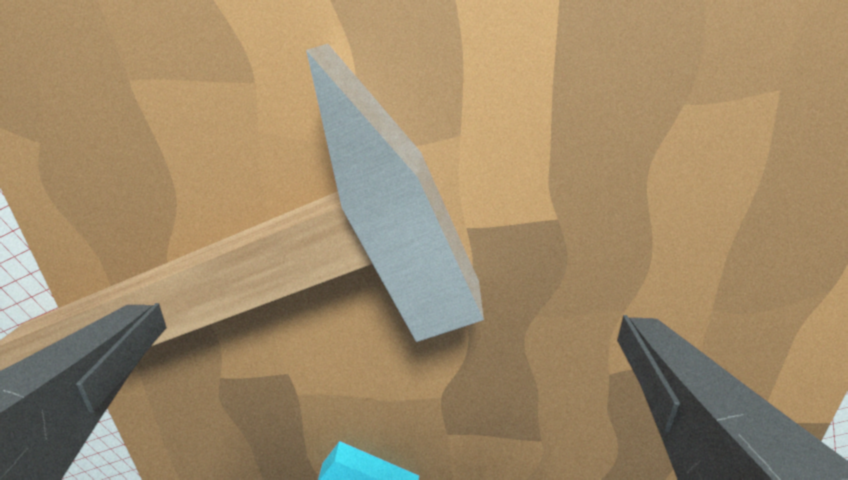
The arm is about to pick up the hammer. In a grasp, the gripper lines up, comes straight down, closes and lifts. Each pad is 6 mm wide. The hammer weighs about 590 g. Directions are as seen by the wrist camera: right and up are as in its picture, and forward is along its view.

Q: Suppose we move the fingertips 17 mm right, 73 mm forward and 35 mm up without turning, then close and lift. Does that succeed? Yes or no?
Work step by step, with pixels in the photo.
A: Open fingertips: (324, 186) and (580, 190)
Their height above the table: 13 mm
Way in: clear.
The fingers overlap it by 15 mm from their tips.
Width at the pads: 28 mm
Once gripped, the pads press on it about 5° from head-on.
Weight: about 590 g
Center of mass: (378, 229), 17 mm horizontally from the middle of where it's gripped
The pads can hold that.
Answer: Yes

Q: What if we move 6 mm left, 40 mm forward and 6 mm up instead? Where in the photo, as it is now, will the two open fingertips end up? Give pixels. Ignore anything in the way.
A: (220, 271) and (537, 279)

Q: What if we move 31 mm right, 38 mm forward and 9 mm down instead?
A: (344, 324) and (669, 333)

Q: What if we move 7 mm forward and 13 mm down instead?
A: (181, 371) and (606, 384)

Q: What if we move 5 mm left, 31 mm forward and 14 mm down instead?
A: (208, 348) and (550, 358)

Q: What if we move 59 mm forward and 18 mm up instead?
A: (263, 233) and (542, 239)

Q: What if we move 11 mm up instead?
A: (163, 261) and (619, 272)
